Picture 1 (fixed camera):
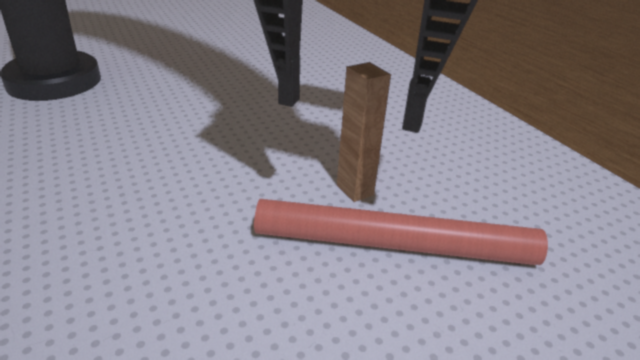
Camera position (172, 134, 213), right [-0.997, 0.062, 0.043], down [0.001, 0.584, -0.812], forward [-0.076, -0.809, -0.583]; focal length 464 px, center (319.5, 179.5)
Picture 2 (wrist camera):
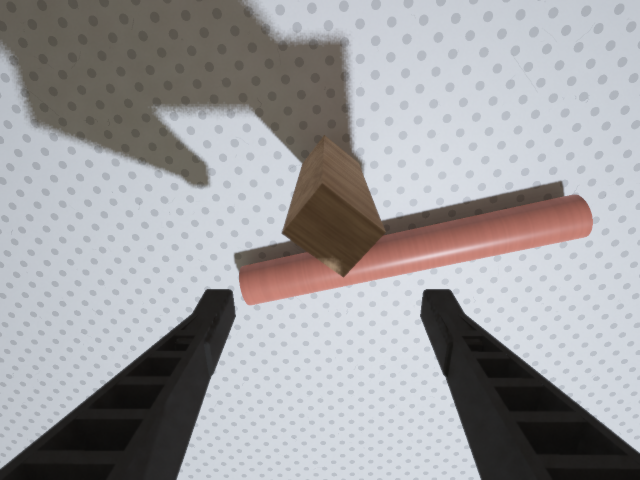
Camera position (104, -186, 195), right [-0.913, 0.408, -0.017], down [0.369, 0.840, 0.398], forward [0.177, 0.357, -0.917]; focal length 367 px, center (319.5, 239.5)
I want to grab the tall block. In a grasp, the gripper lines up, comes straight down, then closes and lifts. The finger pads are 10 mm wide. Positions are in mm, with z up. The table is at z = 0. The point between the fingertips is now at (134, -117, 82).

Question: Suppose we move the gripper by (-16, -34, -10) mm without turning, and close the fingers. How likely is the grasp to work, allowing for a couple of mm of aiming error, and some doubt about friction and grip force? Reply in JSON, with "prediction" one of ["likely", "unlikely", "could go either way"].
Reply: {"prediction": "could go either way"}

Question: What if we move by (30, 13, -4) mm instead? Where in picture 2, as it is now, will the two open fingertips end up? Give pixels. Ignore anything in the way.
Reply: (189, 348) and (357, 348)

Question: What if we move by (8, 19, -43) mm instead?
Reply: (258, 291) and (396, 291)

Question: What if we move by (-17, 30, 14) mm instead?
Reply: (308, 377) and (504, 378)

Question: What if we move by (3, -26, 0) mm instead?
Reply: (190, 246) and (389, 245)

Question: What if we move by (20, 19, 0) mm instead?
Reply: (215, 358) and (387, 358)

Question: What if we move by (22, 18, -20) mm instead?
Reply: (221, 326) and (375, 326)

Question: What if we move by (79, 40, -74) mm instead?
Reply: (183, 329) and (291, 329)
